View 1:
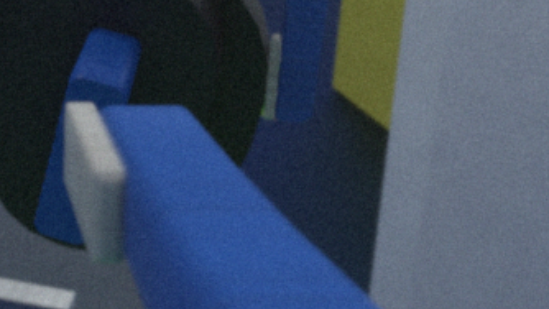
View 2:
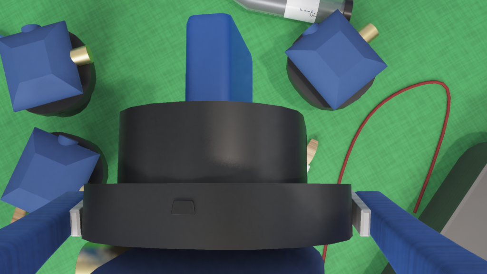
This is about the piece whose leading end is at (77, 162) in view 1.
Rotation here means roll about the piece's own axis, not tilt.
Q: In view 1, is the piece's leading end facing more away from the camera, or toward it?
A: Toward
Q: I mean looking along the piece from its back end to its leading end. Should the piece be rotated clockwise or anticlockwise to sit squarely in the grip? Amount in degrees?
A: Clockwise, 10°
